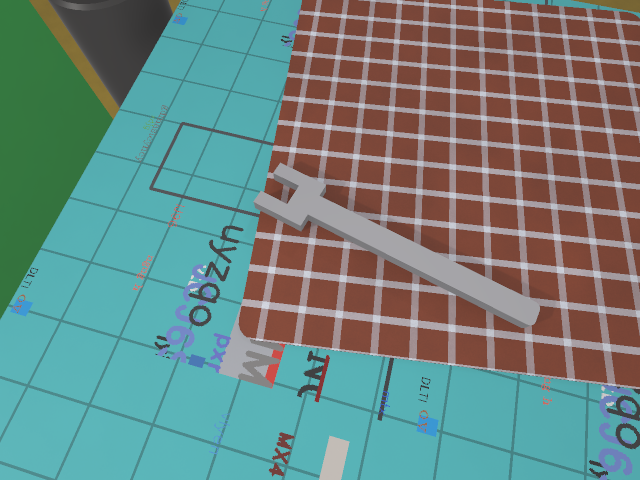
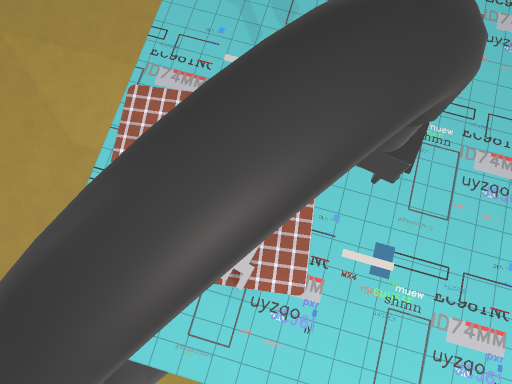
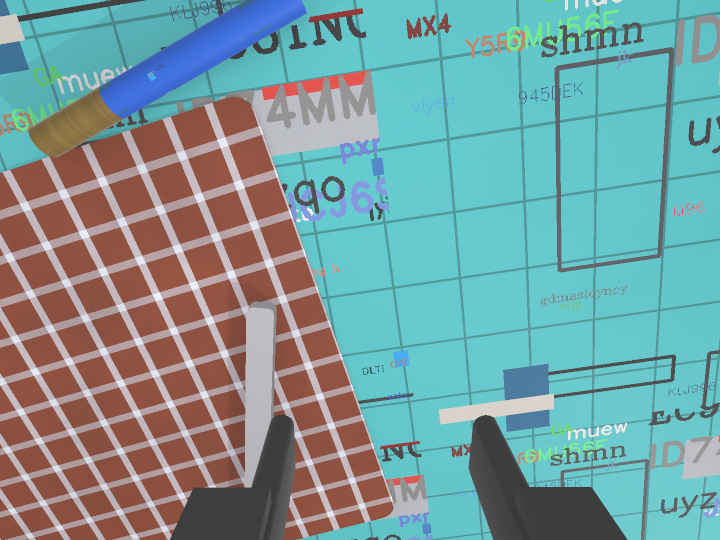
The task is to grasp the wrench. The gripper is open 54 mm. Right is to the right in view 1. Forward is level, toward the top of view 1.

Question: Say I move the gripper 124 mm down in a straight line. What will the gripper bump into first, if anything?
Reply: The table
